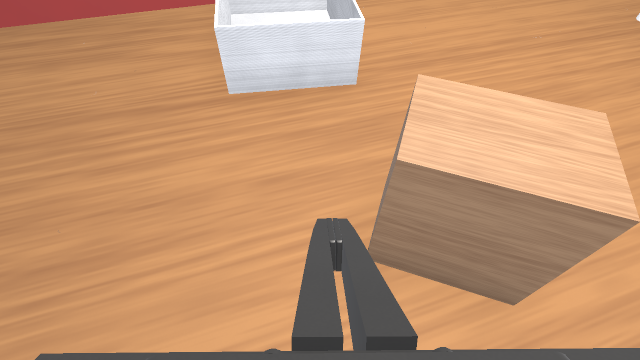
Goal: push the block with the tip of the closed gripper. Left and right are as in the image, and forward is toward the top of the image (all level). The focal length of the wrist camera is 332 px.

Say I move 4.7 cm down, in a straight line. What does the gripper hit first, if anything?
Nothing
